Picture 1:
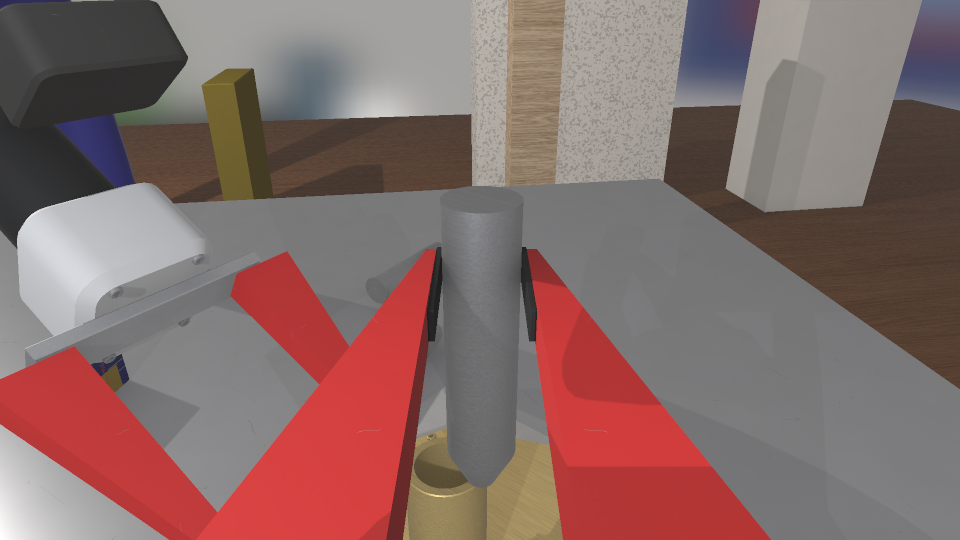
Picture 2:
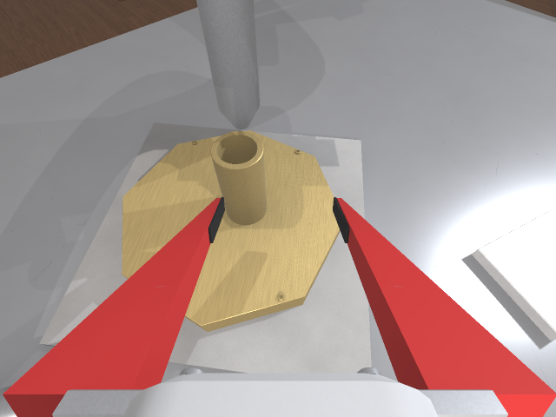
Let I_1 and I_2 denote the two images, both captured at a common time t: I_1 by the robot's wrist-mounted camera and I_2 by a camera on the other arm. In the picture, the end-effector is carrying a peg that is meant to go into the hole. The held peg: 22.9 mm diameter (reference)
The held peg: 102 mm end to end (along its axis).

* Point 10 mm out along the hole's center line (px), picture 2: [234, 135]
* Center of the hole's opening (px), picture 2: [237, 148]

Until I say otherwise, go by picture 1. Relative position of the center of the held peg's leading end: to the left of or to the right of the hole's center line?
Right

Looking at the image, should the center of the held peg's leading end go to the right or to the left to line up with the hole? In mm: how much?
Left, 12.6 mm
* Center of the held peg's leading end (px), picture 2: [241, 123]

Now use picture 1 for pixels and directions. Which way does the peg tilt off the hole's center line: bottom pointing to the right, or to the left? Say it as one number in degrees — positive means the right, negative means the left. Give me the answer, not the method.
0
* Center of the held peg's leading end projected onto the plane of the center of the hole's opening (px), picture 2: [242, 129]
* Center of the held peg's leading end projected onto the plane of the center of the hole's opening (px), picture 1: [481, 485]

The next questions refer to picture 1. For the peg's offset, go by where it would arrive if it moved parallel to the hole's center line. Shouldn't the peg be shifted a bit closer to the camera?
No

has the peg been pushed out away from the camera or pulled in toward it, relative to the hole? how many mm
pulled in toward the camera, 10.7 mm
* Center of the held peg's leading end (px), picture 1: [481, 477]
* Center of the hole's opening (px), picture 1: [445, 464]
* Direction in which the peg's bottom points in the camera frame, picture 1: [0.00, 0.90, 0.44]
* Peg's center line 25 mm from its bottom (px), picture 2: [236, 85]
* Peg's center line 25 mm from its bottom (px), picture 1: [481, 420]
